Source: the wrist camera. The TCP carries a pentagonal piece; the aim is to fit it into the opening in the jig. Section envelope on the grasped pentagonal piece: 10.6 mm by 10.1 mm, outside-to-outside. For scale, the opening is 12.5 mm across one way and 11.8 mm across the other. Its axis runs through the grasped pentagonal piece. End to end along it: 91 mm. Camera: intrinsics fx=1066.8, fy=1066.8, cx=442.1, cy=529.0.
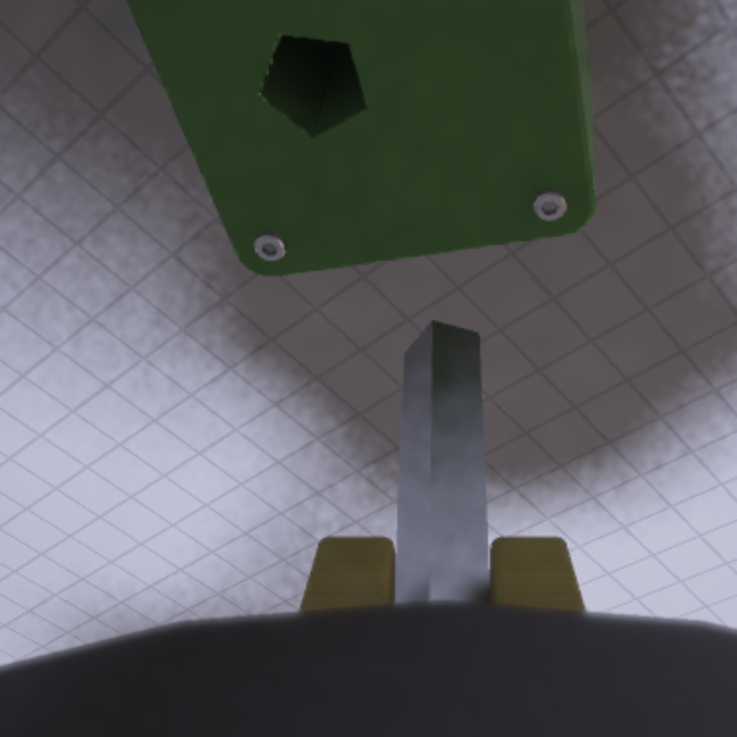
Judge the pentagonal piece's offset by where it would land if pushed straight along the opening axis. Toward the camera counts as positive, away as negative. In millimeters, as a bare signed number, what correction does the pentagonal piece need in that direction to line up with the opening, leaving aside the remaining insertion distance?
30.7
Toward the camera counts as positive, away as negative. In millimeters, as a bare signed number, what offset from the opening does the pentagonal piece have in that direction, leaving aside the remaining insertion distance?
-30.7
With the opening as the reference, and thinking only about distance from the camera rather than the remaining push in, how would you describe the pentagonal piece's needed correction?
Closer to the camera
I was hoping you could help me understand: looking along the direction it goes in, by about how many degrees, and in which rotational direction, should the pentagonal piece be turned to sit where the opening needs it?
12° counterclockwise
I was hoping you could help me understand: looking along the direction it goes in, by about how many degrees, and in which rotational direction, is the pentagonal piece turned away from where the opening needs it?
12° clockwise
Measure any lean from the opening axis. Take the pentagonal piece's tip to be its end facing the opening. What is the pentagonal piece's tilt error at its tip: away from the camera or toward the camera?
The tip is off by 6° away from the camera.
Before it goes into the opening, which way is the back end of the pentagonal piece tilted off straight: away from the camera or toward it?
The back end is tilted 6° toward the camera.
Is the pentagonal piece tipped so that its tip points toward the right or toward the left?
Its tip points toward the left.
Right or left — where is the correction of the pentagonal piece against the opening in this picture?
Left
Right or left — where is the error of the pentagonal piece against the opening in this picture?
Right
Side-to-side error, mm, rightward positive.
22.1 mm
